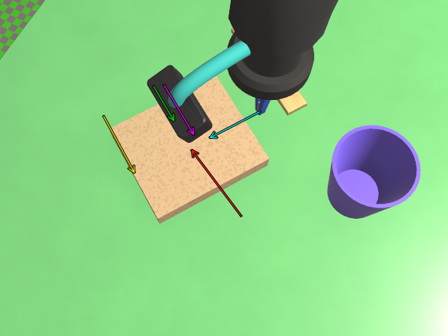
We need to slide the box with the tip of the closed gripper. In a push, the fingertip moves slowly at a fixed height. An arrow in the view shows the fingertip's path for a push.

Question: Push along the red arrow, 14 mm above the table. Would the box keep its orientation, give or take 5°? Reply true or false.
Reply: true
